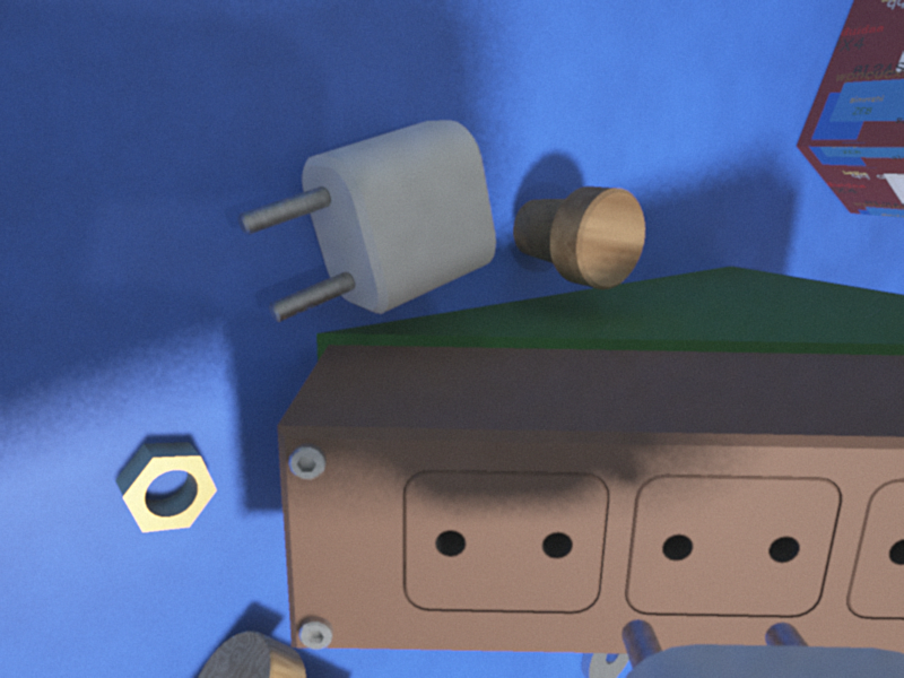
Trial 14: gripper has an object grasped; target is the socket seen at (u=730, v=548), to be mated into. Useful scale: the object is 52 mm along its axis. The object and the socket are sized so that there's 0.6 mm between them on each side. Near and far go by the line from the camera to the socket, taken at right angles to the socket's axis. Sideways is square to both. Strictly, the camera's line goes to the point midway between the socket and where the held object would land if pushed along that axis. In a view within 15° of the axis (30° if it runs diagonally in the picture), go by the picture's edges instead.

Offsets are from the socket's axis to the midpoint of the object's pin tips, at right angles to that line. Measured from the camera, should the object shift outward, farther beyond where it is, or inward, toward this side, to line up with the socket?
Outward
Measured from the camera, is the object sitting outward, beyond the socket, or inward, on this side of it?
Inward
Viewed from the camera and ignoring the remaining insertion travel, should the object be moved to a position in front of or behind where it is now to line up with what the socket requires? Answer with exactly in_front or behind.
behind
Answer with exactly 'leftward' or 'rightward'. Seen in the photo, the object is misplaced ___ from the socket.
leftward
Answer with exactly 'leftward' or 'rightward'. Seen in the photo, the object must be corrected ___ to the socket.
rightward
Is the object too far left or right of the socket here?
left
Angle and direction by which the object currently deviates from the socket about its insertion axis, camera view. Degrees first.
1.6° counterclockwise
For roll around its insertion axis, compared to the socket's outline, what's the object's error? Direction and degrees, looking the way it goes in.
Counterclockwise 1.6°
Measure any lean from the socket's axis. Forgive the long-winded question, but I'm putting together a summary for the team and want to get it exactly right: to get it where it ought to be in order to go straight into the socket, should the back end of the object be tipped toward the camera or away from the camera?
Away
